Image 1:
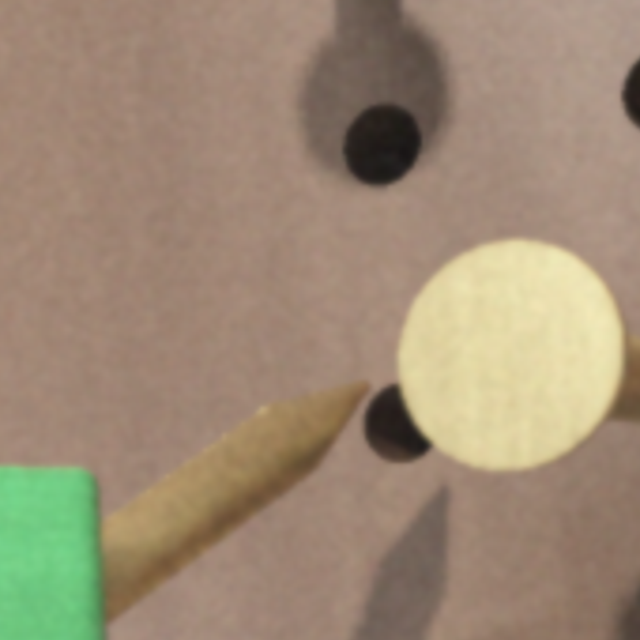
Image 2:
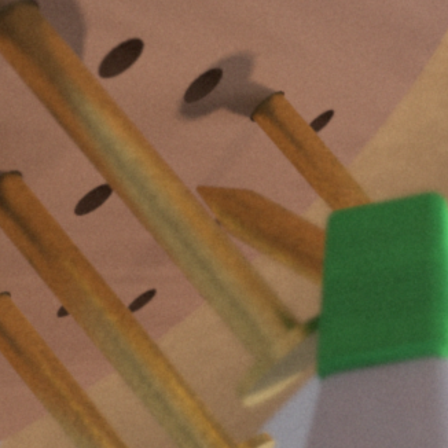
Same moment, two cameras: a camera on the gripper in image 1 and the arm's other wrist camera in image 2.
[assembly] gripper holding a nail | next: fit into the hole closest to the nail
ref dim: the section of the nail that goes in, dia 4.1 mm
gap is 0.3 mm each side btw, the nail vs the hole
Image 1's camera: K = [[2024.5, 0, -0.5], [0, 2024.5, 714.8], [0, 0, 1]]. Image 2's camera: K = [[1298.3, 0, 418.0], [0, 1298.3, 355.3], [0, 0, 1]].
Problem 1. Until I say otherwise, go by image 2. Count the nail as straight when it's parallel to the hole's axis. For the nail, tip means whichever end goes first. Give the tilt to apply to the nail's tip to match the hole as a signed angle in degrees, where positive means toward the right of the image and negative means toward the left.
+14°

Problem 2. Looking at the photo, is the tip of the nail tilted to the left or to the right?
To the left.

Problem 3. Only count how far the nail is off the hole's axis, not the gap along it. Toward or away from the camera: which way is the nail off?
Away from the camera

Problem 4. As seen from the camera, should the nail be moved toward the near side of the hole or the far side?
near

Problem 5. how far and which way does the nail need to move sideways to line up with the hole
2.0 mm right

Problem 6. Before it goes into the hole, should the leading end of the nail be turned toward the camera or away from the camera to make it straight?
toward

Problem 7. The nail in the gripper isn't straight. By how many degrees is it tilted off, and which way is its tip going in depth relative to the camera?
32°, tip away from the camera

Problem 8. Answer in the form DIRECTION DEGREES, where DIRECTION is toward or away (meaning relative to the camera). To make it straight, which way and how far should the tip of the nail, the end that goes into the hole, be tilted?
toward 32
